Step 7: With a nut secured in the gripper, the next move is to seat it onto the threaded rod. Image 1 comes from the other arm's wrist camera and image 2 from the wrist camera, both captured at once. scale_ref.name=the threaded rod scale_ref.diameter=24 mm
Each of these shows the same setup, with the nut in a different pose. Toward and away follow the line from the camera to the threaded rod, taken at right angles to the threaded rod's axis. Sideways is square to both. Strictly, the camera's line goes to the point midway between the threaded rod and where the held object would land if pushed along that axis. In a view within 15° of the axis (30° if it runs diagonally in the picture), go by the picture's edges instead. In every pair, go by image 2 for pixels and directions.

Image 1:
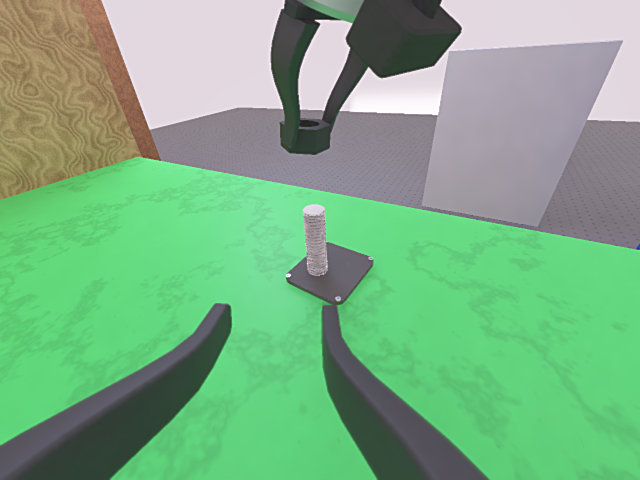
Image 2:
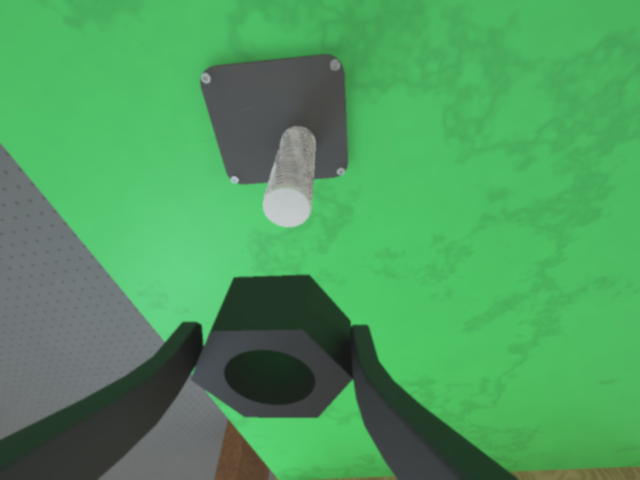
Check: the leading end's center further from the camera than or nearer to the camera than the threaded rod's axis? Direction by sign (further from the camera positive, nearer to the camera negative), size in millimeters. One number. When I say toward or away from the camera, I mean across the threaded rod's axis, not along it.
+1
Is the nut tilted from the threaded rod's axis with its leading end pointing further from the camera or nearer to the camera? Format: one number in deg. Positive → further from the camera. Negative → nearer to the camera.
+4.5
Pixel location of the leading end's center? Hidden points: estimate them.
(281, 321)
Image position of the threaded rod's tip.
(286, 208)
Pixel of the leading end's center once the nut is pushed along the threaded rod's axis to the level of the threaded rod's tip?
(296, 211)

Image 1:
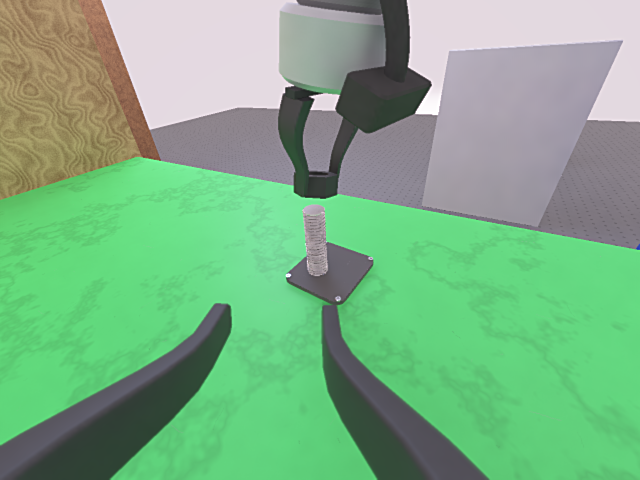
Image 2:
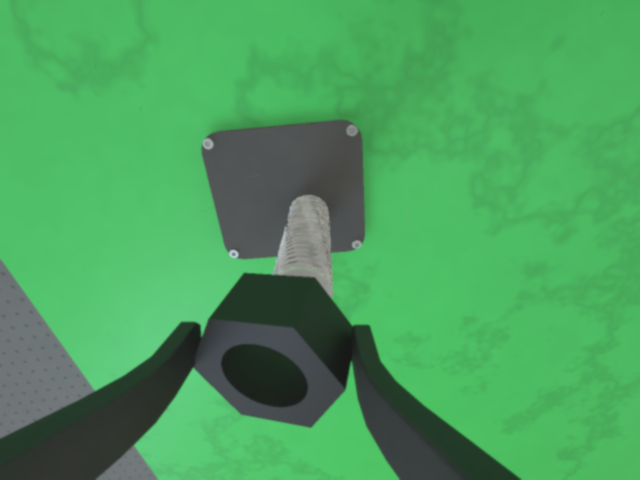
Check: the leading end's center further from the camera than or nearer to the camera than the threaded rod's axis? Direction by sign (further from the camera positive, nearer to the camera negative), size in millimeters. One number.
0
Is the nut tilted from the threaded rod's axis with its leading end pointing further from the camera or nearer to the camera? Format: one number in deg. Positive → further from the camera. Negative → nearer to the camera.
-5.3
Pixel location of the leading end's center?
(288, 323)
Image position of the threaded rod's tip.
(301, 294)
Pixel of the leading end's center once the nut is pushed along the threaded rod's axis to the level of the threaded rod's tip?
(292, 293)

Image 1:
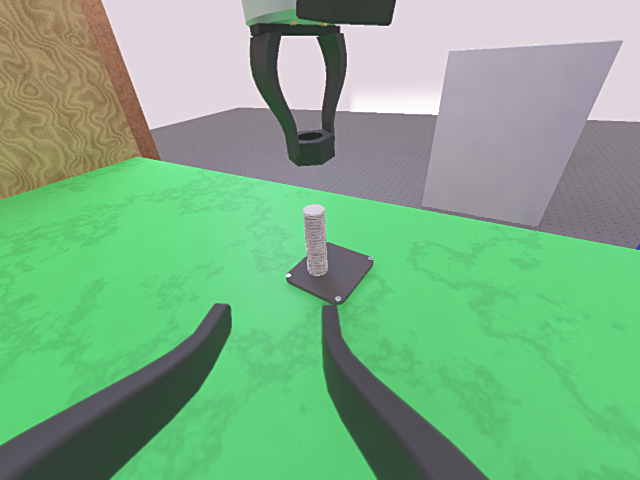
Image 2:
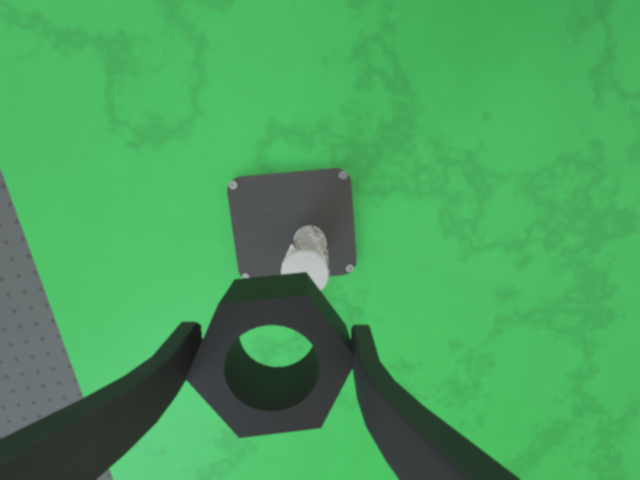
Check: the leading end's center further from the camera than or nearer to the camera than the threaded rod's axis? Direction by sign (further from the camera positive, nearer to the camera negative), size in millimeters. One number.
+5
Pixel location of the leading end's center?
(277, 332)
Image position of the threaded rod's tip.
(304, 273)
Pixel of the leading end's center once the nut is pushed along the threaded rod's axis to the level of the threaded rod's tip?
(291, 281)

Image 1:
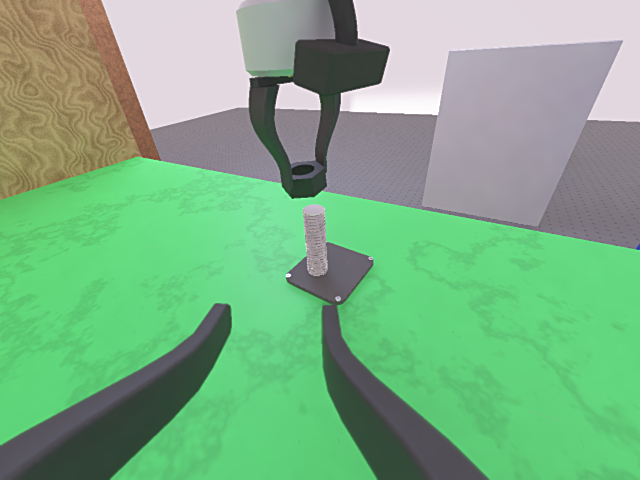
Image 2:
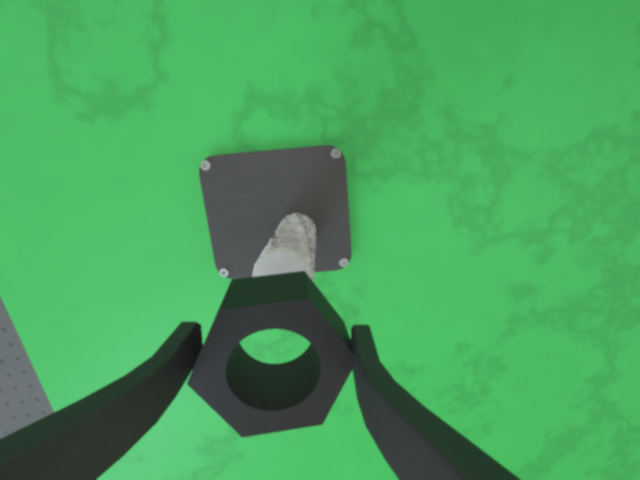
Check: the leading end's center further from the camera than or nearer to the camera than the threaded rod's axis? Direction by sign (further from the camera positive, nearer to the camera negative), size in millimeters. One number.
+9
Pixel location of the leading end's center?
(276, 330)
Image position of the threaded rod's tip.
(282, 279)
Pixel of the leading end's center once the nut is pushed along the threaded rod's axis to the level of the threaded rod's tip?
(283, 301)

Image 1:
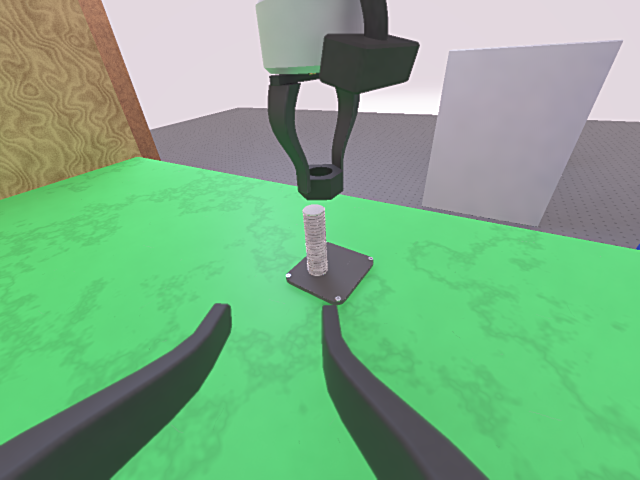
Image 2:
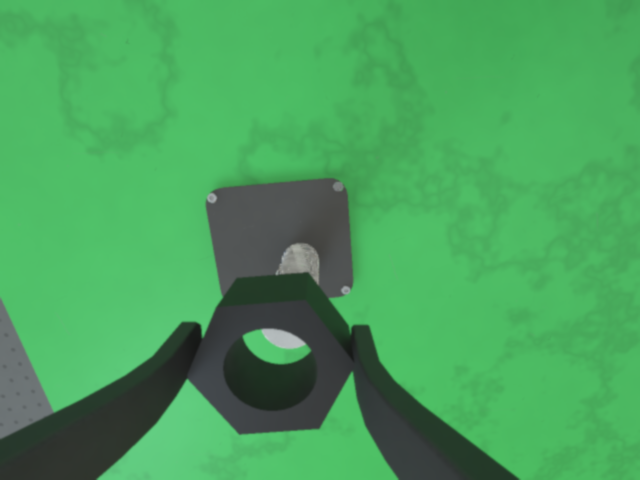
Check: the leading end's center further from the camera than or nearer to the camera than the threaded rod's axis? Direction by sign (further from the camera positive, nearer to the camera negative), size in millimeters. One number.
-10
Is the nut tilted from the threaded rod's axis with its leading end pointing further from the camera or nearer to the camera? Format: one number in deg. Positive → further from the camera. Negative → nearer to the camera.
0.0
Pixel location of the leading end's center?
(280, 330)
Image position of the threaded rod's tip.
(288, 323)
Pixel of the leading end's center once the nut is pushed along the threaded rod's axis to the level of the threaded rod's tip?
(287, 300)

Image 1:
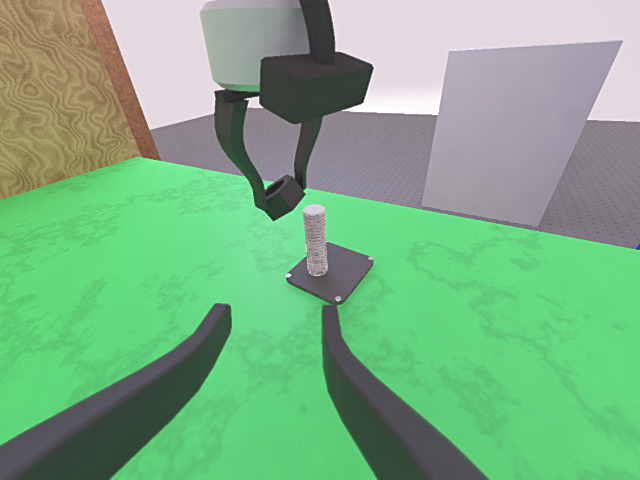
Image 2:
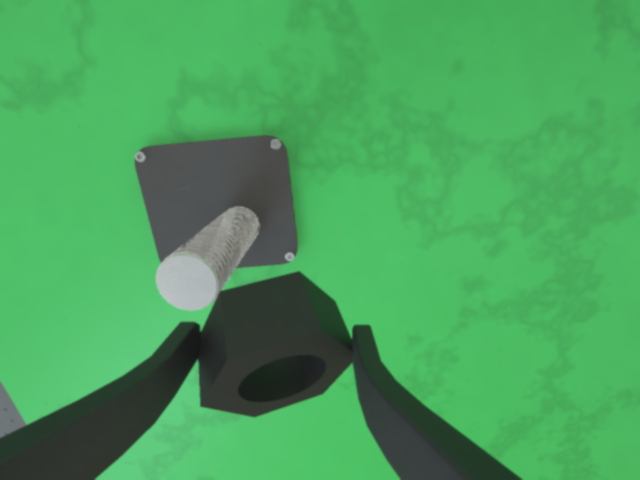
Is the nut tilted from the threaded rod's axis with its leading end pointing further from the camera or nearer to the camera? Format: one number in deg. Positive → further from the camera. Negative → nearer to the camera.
-12.3
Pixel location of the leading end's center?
(269, 318)
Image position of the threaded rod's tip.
(186, 283)
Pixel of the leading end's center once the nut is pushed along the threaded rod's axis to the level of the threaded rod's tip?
(276, 293)
